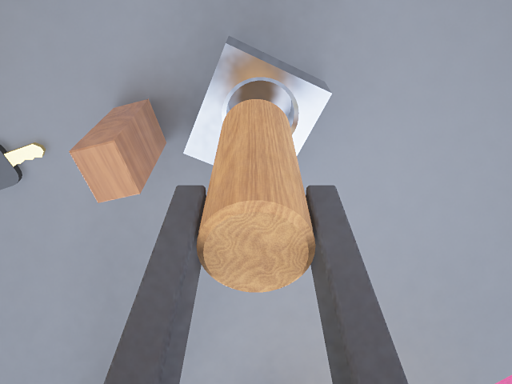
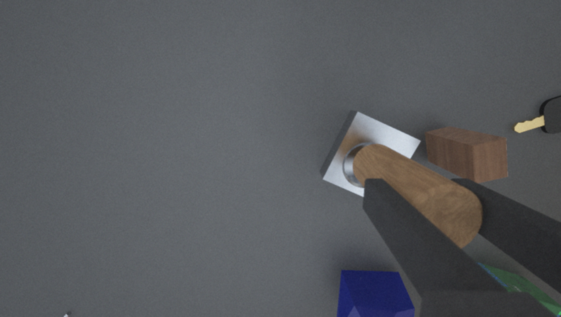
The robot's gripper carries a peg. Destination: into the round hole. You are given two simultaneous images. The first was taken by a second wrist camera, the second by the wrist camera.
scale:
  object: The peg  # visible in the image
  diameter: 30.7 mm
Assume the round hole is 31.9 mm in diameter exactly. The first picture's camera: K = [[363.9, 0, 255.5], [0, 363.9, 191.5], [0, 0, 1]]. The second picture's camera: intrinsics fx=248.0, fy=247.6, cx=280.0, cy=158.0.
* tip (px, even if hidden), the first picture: [255, 131]
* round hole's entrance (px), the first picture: [260, 116]
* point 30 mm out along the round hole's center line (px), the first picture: [261, 142]
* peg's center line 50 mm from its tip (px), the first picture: [255, 188]
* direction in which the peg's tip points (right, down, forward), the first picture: [0.00, -0.52, 0.85]
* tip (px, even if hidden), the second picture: [373, 164]
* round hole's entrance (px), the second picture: [366, 165]
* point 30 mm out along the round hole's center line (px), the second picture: [380, 179]
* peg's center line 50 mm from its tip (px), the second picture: [405, 191]
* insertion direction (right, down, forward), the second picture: [0.03, -0.25, 0.97]
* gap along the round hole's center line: 9.1 mm
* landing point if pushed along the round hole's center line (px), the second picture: [369, 160]
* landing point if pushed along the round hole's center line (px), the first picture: [255, 124]
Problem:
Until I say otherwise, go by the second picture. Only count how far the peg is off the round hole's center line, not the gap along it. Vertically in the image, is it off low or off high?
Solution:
High
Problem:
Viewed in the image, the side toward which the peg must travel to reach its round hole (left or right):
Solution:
Left
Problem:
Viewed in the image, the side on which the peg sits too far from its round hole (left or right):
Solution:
Right
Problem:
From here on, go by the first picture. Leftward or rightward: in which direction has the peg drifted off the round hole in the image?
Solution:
Leftward
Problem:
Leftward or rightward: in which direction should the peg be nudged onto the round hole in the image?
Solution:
Rightward
